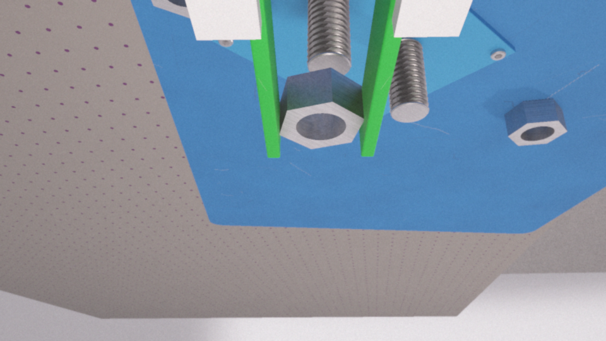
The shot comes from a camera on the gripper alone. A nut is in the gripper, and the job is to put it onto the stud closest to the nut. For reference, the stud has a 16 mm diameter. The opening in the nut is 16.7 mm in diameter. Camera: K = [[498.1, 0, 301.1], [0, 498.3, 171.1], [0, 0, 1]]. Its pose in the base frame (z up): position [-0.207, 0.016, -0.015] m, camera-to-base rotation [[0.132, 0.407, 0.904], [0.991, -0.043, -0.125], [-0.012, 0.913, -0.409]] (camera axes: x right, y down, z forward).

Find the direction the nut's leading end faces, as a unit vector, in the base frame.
[0.05, -0.03, -1.00]
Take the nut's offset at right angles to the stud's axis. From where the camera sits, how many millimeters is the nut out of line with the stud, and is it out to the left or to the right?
3.3 mm, to the left
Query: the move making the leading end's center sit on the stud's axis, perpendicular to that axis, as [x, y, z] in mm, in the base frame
[0.5, 3.2, 0.0]
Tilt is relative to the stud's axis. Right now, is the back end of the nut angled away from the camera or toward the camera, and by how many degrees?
Toward the camera, 3.2 degrees
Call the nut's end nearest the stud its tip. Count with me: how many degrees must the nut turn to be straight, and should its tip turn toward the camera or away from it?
3.2 degrees, toward the camera.
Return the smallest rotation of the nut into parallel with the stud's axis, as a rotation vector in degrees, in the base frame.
[2, 3, 0]
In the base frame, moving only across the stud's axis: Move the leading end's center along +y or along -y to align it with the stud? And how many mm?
+y, 3.2 mm
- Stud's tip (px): (329, 67)
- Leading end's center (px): (320, 93)
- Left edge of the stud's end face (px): (308, 67)
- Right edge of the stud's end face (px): (349, 67)
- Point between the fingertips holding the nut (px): (319, 135)
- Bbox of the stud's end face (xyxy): [308, 54, 349, 79]
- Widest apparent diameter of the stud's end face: 41 px
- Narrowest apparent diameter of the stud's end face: 24 px
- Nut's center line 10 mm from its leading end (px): (320, 118)
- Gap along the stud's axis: 11.1 mm
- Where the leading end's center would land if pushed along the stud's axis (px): (319, 67)
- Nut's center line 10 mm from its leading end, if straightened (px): (320, 119)
